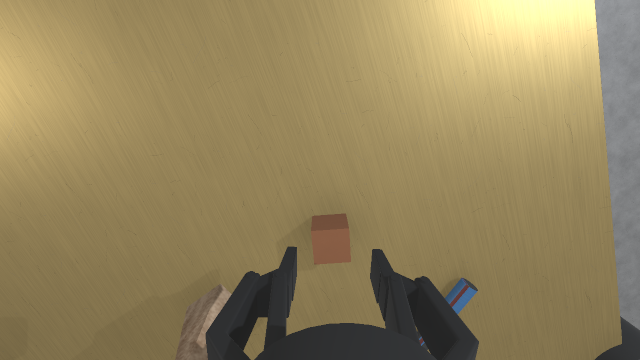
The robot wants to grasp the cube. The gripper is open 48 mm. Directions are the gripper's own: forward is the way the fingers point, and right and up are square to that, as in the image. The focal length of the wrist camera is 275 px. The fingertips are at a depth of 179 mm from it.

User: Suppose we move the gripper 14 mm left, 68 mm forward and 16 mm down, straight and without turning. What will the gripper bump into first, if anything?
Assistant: The cube

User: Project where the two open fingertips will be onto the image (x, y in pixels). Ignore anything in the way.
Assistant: (288, 234) and (341, 235)

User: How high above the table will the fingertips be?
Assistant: 0 mm
